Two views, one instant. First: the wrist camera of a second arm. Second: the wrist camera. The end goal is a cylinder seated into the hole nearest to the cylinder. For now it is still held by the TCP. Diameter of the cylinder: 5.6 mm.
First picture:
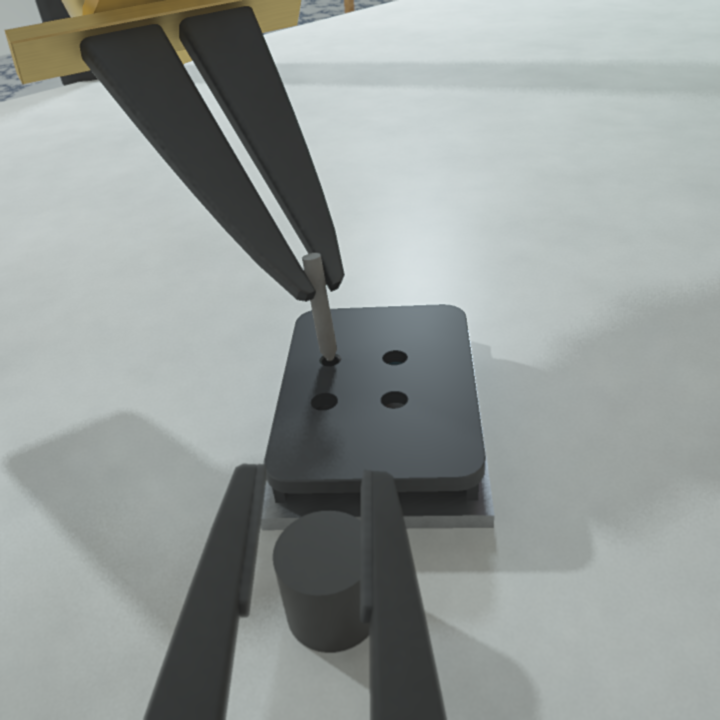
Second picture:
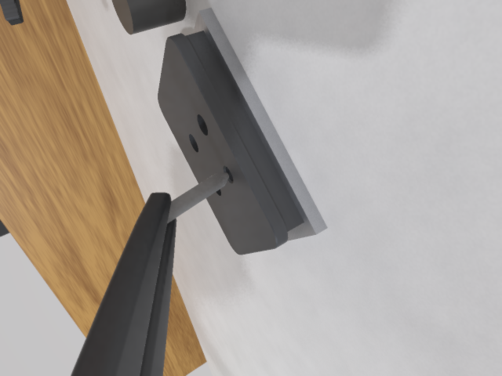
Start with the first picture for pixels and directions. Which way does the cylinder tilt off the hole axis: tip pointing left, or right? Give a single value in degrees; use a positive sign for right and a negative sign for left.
3
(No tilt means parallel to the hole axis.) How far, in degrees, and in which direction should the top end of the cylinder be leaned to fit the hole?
3° to the right
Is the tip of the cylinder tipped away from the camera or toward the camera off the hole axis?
toward
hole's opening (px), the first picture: (330, 359)
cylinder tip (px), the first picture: (330, 359)
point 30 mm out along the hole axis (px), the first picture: (319, 276)
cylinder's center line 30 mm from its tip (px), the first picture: (313, 270)
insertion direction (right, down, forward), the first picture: [0.08, 0.80, 0.59]
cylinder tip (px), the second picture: (227, 174)
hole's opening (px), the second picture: (228, 174)
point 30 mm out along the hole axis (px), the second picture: (150, 210)
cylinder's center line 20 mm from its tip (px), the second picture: (181, 204)
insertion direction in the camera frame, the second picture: [0.83, -0.41, 0.37]
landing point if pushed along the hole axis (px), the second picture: (228, 174)
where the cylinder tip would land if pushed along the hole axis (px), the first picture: (330, 359)
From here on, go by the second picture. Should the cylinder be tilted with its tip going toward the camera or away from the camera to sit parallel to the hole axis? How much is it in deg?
toward, 5°
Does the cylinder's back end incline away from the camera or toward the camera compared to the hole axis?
toward
